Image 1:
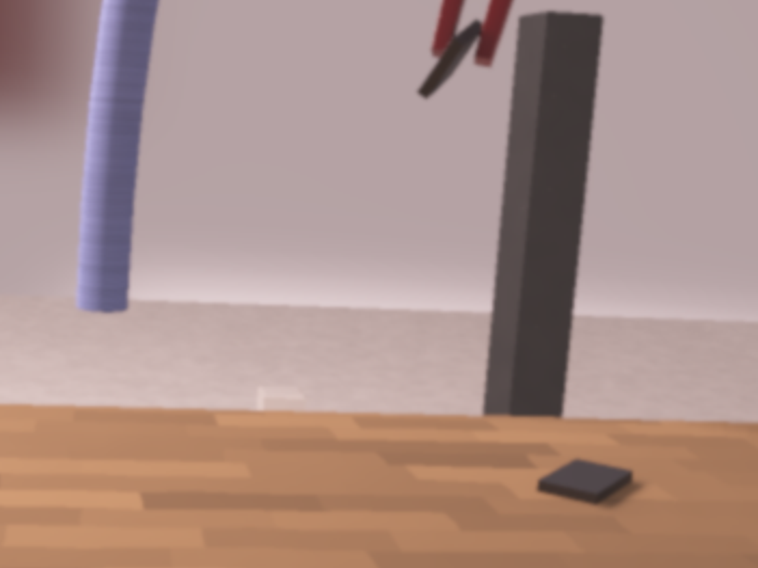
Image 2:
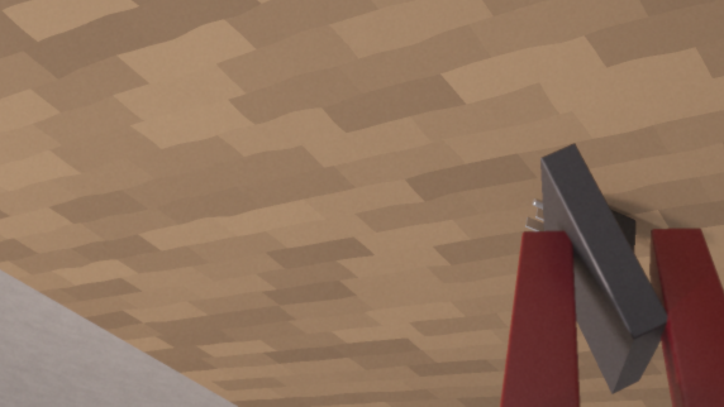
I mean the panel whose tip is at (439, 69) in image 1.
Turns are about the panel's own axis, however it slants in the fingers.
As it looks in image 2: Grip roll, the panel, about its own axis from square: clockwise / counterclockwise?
Counterclockwise
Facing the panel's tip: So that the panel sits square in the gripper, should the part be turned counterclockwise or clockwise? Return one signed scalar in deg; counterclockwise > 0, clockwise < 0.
24
